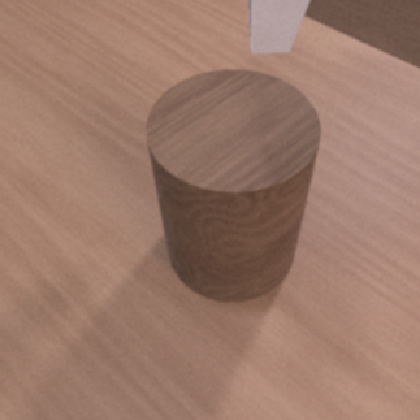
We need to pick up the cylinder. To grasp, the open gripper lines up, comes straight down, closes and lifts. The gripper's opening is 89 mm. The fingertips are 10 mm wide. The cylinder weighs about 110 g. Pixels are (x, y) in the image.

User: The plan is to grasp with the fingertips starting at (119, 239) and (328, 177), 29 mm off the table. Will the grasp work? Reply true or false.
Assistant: true
